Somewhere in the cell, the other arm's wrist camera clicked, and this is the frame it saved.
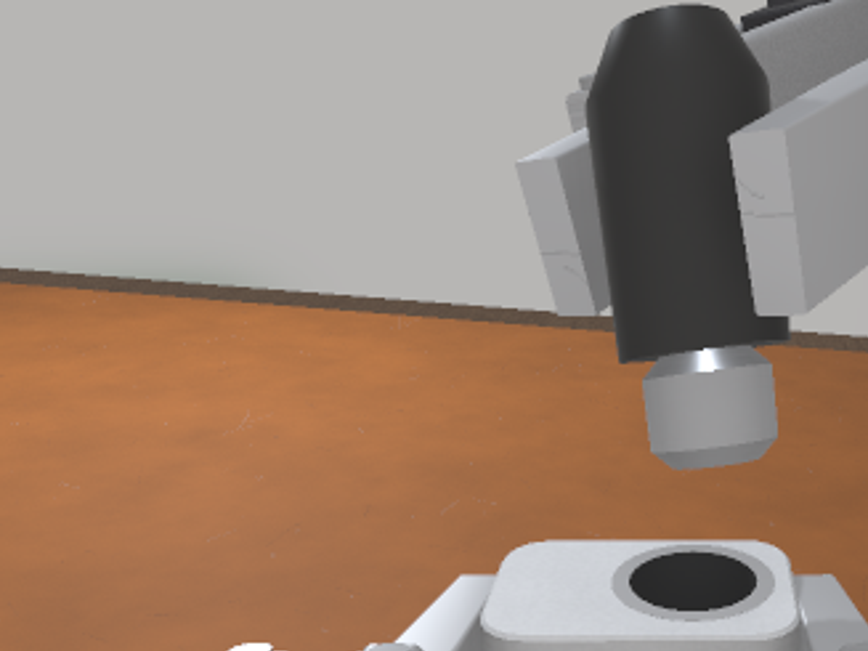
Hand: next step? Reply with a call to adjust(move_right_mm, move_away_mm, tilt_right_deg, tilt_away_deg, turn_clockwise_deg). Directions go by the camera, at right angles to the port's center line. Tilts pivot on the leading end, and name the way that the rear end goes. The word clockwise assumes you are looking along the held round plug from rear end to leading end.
adjust(-3.1, -4.0, 7, -16, 0)

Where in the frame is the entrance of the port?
(693, 580)

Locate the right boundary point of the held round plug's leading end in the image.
(760, 457)

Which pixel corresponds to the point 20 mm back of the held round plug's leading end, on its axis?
(698, 302)

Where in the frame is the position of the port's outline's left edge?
(629, 579)

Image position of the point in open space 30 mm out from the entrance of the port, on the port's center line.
(692, 356)

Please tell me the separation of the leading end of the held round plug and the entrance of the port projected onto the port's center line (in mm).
15.2

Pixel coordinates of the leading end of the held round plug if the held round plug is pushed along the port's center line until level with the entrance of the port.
(715, 566)

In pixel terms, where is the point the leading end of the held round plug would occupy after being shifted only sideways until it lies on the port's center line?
(692, 474)

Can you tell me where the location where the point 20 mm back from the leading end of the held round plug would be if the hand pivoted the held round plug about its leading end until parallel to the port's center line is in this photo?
(718, 303)
